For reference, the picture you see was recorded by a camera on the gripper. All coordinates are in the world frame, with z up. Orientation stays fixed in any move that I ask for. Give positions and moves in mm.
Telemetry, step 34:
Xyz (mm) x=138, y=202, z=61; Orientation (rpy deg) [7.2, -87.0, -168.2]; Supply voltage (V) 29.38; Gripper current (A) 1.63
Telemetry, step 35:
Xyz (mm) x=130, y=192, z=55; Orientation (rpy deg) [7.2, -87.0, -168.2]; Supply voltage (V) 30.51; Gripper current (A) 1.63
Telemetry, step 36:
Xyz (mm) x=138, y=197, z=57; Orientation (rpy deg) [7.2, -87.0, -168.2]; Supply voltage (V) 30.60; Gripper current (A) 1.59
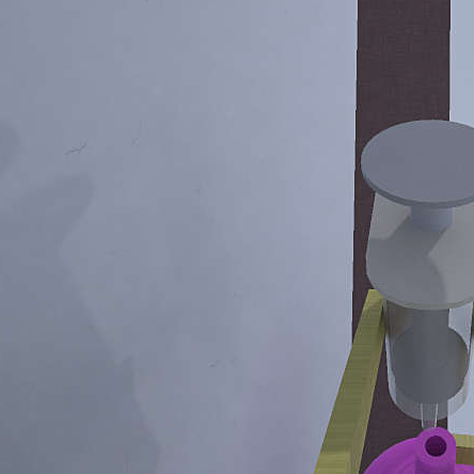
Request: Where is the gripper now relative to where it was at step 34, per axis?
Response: x=0, y=-5, z=-4
